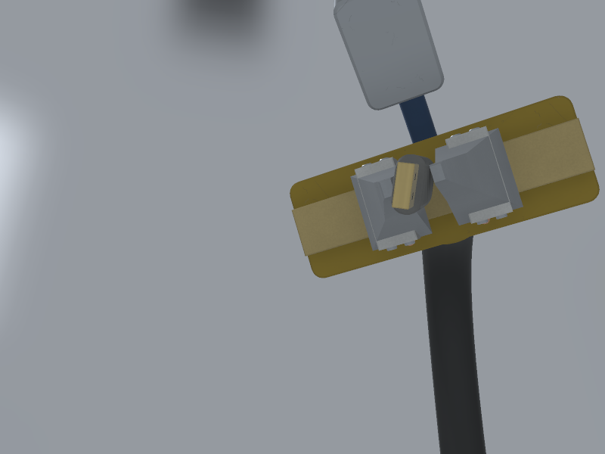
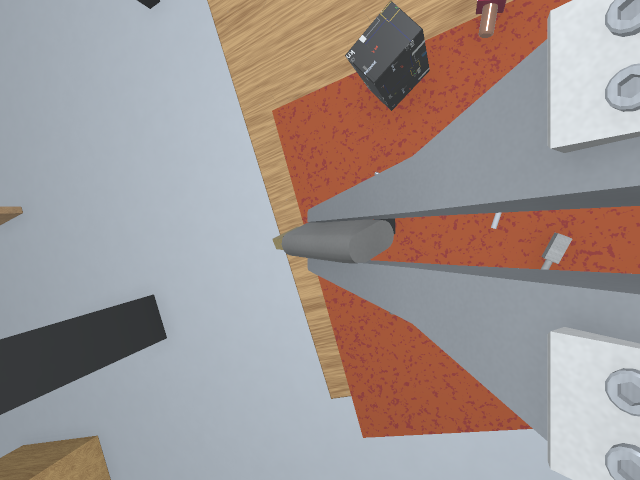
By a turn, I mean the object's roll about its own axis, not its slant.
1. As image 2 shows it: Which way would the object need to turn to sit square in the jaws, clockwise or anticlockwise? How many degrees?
25 degrees clockwise
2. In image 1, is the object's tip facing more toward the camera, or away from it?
Toward
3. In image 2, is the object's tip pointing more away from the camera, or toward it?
Away
